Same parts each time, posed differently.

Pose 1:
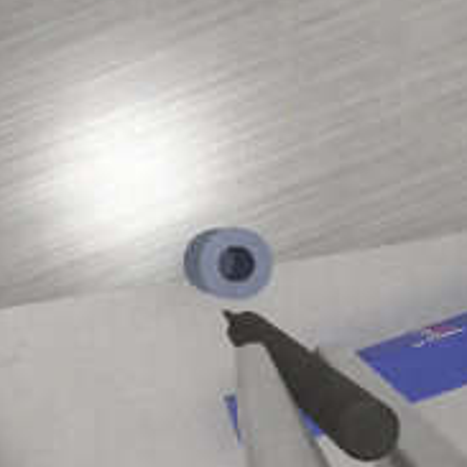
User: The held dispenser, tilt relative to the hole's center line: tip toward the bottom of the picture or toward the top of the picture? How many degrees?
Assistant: 5.4° up

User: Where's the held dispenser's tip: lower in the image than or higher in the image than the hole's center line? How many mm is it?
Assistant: 12 mm lower

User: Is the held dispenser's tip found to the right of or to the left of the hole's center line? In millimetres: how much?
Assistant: 8 mm left

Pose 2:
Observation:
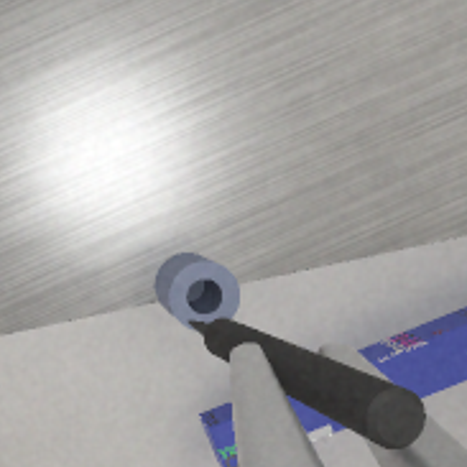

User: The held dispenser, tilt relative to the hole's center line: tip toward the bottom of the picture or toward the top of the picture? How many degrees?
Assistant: 2.1° down

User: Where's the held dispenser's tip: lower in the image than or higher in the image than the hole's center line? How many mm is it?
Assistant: 3 mm lower

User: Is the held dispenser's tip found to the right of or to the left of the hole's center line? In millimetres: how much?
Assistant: 10 mm left

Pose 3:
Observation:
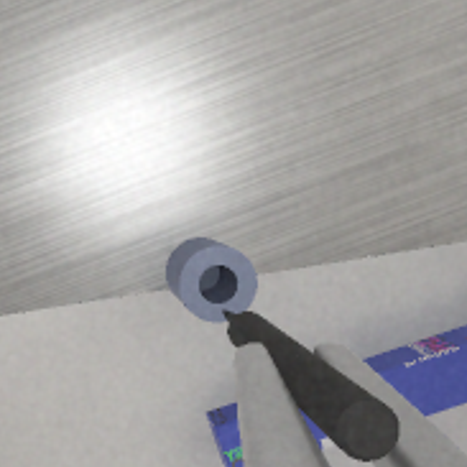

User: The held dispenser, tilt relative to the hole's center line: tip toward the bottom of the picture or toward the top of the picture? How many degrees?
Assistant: 0.0°

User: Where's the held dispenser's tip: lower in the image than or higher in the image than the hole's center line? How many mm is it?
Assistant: 6 mm lower

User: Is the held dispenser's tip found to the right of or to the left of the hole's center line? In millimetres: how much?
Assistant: 0 mm

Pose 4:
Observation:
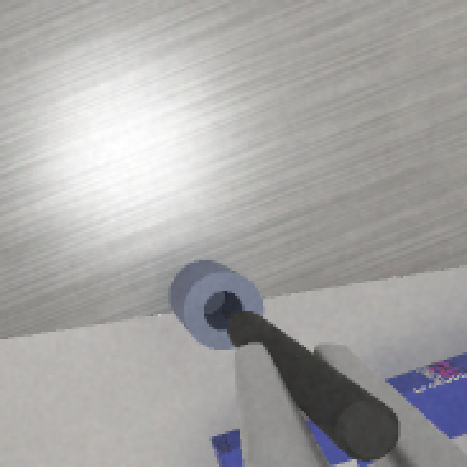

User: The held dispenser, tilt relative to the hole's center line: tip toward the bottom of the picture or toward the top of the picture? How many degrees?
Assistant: 0.0°

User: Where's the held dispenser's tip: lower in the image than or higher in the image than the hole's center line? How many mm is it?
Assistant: 0 mm

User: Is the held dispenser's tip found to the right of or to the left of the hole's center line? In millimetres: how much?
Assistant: 0 mm

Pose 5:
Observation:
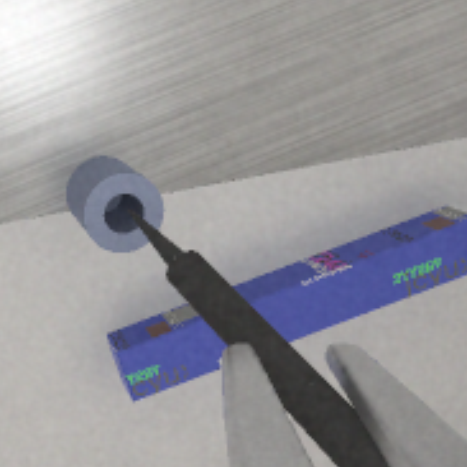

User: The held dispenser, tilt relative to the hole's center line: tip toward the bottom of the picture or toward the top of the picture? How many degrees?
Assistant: 18.7° up

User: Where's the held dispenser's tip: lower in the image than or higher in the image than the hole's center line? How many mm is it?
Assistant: 3 mm higher

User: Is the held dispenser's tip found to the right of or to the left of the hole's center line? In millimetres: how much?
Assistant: 1 mm left

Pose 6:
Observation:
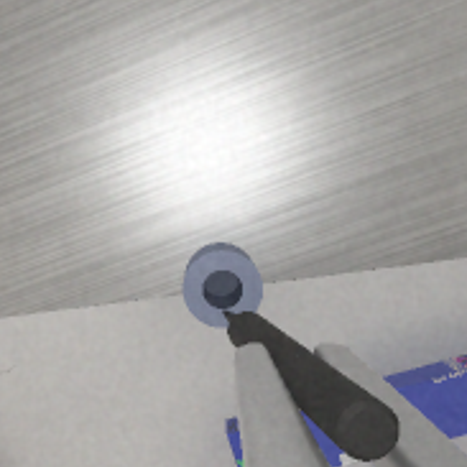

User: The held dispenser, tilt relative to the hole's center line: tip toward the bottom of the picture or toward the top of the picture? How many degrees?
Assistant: 0.5° up

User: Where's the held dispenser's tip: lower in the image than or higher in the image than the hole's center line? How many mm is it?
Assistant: 5 mm lower

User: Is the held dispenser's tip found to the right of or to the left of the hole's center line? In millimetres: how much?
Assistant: 0 mm

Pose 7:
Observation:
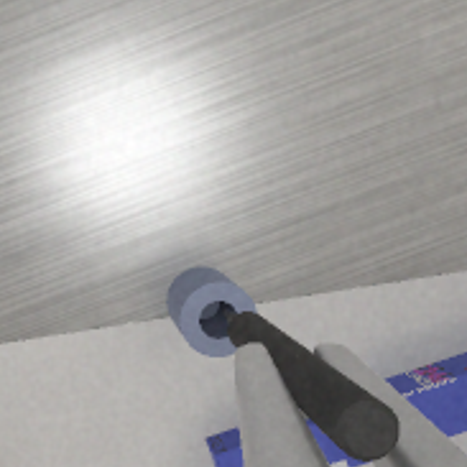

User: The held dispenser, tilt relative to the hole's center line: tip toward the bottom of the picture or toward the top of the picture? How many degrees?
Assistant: 2.2° down

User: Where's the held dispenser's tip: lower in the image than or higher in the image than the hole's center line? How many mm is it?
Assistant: 4 mm higher

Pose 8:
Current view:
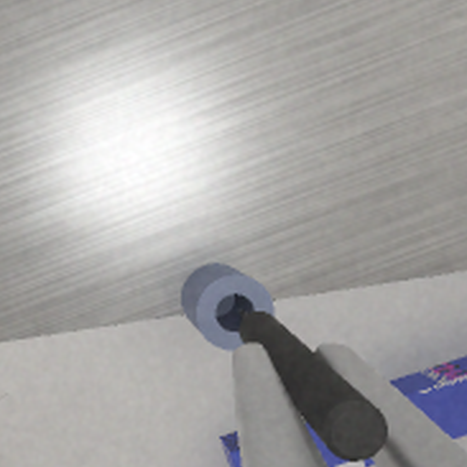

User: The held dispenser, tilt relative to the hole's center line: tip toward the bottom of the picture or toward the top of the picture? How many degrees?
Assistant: 0.1° up

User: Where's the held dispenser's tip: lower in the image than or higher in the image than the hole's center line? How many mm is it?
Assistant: 2 mm higher

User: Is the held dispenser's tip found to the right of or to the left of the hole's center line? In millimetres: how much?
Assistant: 0 mm
